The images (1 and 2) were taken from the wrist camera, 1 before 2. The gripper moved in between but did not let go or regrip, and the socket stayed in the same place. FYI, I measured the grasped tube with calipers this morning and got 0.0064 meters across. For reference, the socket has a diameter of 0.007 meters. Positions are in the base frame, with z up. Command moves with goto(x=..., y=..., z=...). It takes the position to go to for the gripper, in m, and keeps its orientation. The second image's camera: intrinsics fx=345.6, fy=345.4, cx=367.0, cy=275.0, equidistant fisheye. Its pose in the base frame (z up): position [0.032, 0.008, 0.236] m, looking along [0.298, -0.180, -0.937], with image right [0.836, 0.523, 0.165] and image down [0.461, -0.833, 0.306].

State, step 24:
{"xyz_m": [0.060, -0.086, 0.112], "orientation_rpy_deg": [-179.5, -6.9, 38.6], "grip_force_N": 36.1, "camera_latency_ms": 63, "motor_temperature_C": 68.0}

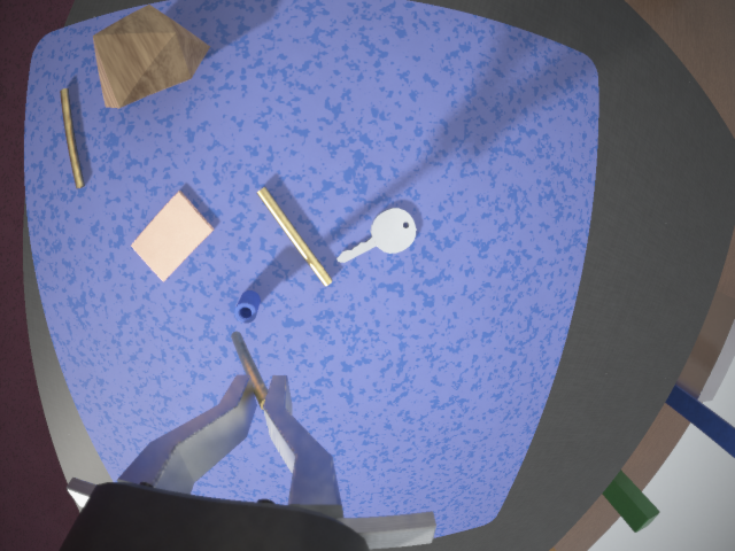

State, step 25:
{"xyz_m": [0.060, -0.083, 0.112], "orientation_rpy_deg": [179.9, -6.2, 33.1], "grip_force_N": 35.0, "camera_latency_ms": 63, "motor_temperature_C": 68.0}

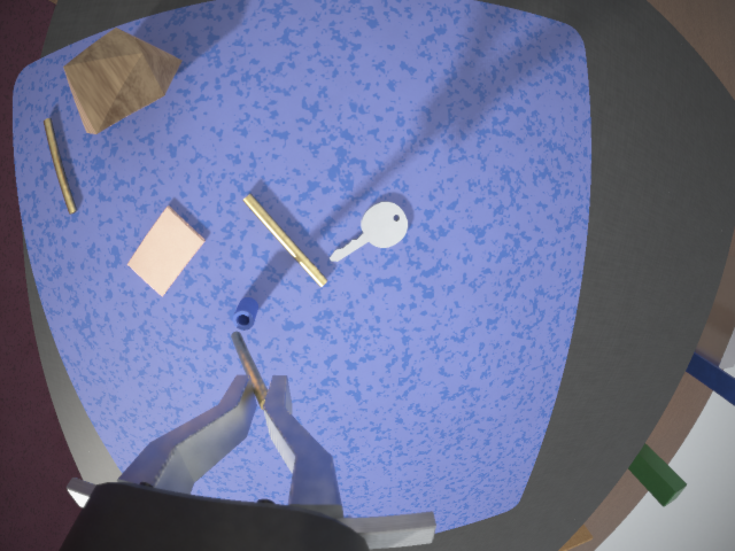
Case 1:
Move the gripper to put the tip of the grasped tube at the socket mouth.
goto(x=0.060, y=-0.072, z=0.111)
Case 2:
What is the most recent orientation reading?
[179.9, -6.2, 33.1]
